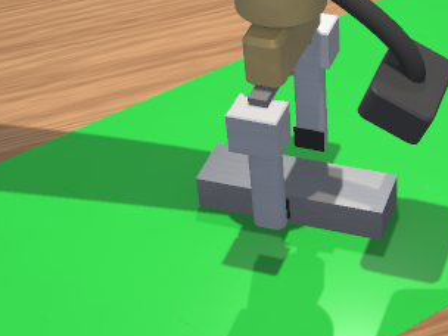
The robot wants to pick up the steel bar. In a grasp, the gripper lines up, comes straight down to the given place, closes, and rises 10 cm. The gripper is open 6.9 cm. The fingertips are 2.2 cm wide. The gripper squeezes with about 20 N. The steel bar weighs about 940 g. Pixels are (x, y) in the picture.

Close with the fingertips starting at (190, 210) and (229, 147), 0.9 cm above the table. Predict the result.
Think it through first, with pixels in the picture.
Way in: clear.
The fingers overlap it by 1.5 cm from their tips.
Width at the pads: 3.8 cm
Once gripped, the pads press on it head-on.
Weight: about 940 g
Center of mass: (297, 190), 6.0 cm horizontally from the middle of where it's gripped
That's more twist than the pads can resist.
Answer: It swings in the fingers, since they grip too far from its center of mass.
